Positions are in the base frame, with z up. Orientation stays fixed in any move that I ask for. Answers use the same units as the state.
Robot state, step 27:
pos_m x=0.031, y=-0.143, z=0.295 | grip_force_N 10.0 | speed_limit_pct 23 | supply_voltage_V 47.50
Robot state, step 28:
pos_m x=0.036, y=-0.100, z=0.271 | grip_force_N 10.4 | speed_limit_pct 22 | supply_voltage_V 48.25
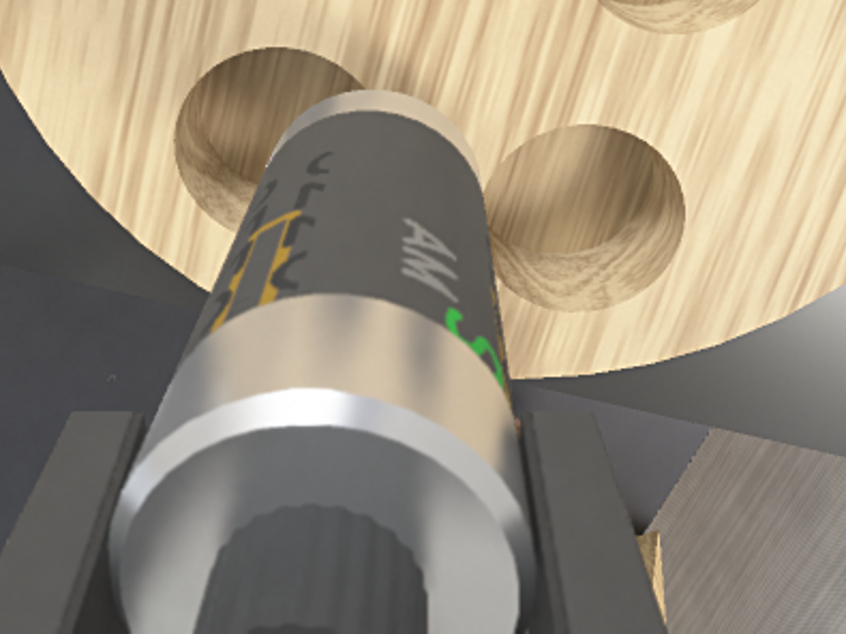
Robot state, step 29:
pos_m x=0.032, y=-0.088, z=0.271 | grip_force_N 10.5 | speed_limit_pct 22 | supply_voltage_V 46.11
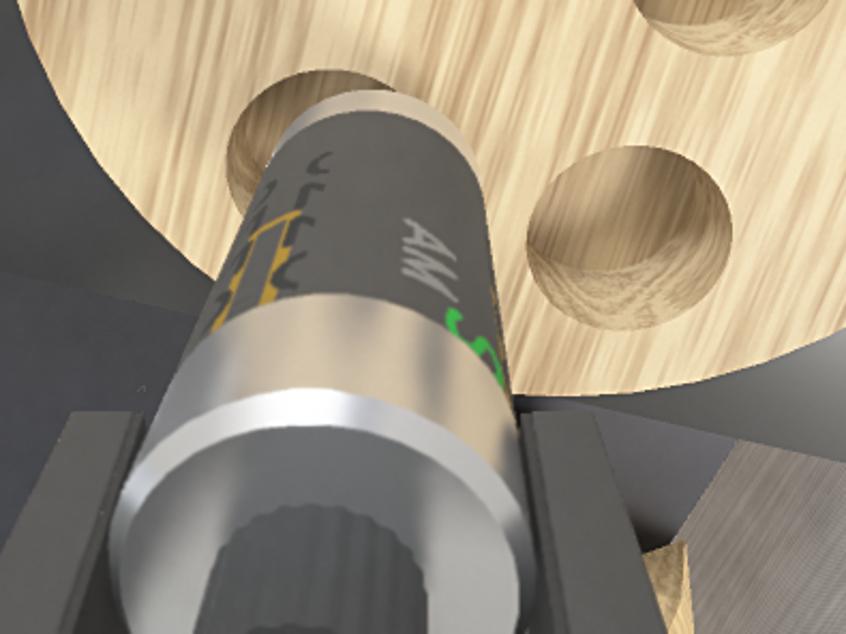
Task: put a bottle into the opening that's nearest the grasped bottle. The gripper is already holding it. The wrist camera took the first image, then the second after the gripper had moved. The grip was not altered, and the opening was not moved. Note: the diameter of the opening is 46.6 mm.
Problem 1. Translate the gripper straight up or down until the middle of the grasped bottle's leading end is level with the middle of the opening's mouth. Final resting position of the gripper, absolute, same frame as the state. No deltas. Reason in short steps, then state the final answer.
Now at x=0.032, y=-0.088, z=0.271
Move by x=0.000, y=0.000, z=-0.010
x: 0.032 + 0.000 = 0.032
y: -0.088 + 0.000 = -0.088
z: 0.271 - 0.010 = 0.261
Final answer: x=0.032, y=-0.088, z=0.261
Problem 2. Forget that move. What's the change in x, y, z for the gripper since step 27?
x=0.001, y=0.055, z=-0.024
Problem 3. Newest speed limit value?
22%
